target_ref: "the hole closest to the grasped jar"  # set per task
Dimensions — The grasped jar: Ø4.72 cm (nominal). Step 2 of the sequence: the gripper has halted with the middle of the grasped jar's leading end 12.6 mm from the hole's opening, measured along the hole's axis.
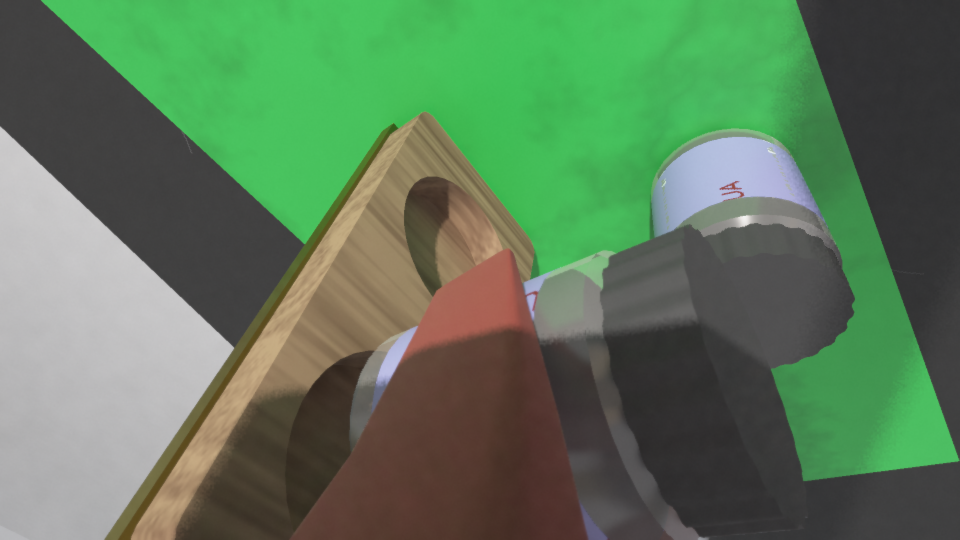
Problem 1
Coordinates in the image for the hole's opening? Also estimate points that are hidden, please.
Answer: (391, 468)
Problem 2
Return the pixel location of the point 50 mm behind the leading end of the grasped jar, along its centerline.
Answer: (659, 384)
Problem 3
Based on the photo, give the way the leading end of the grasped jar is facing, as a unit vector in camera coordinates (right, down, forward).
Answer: [-0.78, 0.35, 0.51]
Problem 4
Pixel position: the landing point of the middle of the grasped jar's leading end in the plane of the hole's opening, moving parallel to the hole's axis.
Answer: (390, 450)
